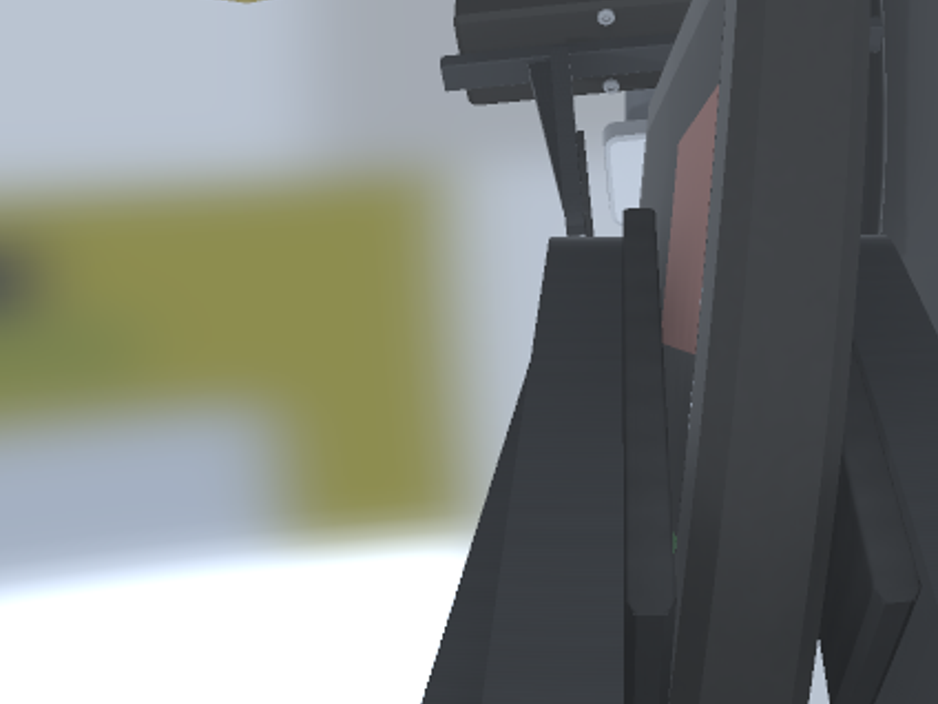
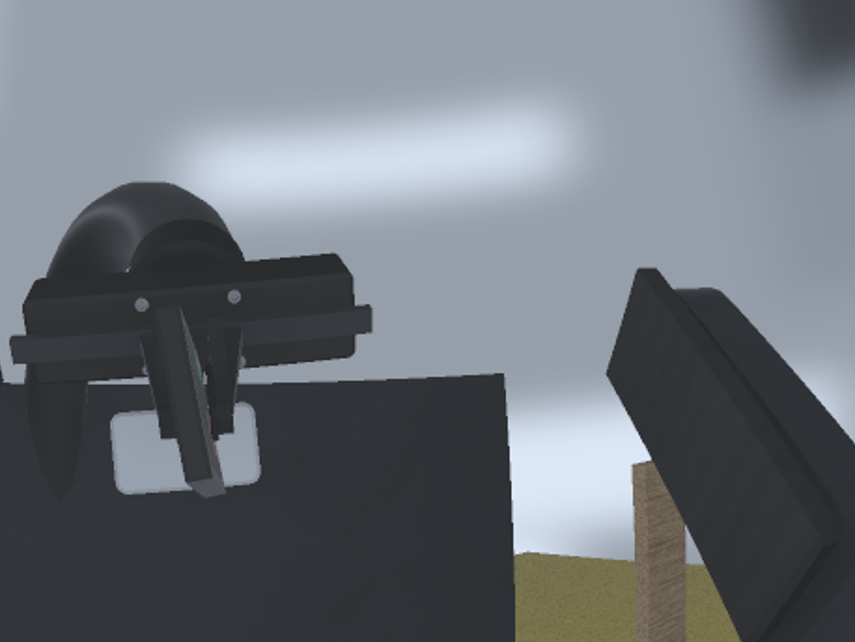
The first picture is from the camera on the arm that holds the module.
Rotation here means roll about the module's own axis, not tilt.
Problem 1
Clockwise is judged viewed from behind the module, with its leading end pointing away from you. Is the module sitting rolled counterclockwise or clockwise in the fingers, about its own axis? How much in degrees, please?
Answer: clockwise, 6°
